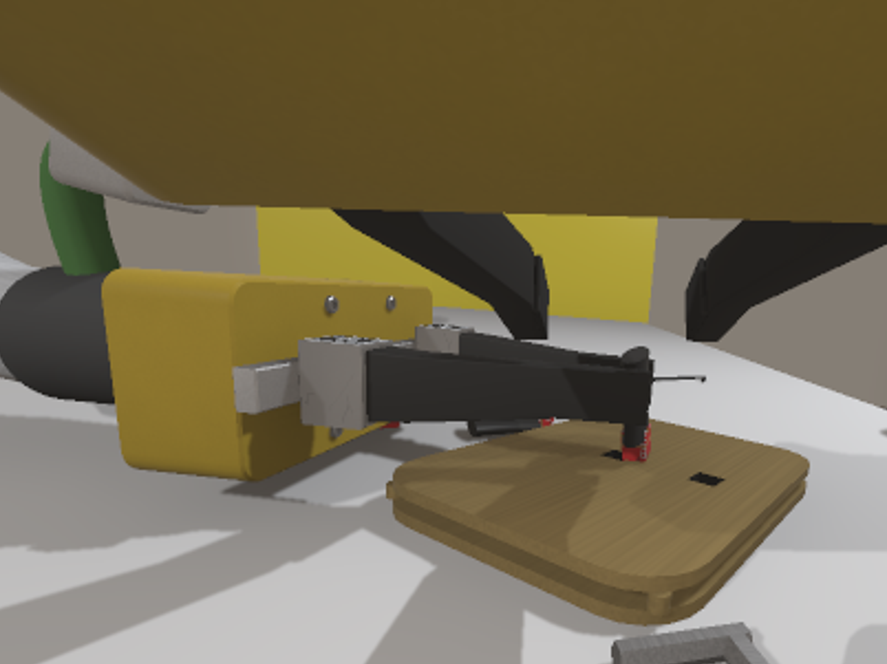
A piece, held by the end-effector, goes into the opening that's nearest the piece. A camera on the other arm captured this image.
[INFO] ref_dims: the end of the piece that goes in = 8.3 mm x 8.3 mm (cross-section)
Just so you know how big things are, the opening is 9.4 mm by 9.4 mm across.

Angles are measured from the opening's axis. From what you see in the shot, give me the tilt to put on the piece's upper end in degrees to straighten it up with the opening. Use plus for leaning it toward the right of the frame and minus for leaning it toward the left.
5.3°
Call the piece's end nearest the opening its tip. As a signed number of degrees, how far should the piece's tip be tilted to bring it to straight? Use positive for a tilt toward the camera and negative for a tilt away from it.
+9.0°
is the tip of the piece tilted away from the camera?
yes
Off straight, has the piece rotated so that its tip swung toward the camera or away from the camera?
Away from the camera
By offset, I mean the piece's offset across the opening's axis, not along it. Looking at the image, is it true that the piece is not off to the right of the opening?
No
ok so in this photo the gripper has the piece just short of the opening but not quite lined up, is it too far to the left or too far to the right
too far to the right
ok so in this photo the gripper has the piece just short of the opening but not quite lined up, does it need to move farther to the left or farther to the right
farther to the left
